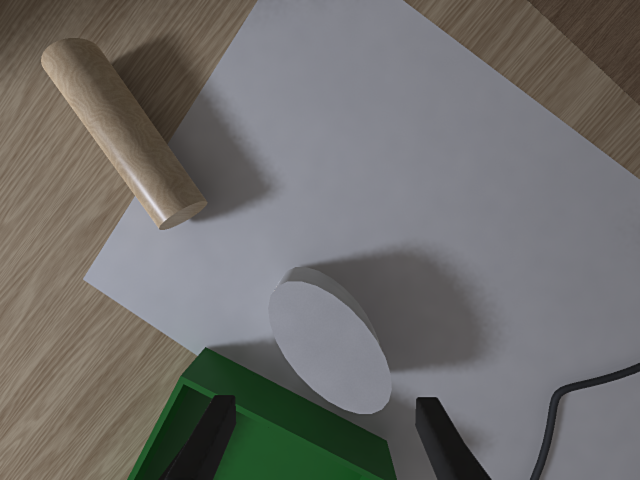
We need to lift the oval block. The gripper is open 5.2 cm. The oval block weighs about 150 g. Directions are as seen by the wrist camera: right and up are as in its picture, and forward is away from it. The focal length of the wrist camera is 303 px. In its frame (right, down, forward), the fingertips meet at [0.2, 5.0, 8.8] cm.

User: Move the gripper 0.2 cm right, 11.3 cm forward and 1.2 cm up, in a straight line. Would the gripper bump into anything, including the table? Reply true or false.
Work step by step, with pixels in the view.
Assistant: Path of the gripper's tip: [325, 410] to [325, 297]
Height above the table: 13.3 cm to 1.9 cm
After 9.0 cm, a finger hits the oval block at [280, 302].
Answer: true
